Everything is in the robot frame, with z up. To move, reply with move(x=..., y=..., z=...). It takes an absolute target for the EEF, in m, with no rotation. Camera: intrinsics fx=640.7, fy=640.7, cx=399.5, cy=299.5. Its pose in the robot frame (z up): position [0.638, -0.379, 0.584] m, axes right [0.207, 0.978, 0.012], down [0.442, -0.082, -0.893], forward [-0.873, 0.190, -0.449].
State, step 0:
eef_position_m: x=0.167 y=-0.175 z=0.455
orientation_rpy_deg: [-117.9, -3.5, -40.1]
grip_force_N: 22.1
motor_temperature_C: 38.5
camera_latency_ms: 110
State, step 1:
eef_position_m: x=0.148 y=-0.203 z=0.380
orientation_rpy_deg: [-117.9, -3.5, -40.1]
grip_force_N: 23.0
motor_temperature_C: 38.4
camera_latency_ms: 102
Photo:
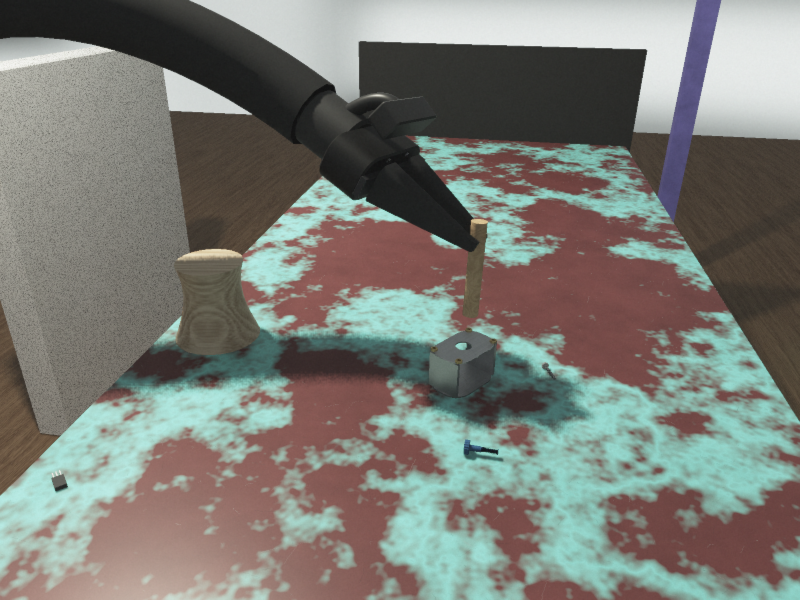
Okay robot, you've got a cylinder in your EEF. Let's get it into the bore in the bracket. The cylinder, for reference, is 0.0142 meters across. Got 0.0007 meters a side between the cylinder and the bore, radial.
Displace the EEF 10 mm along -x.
move(x=0.138, y=-0.203, z=0.380)
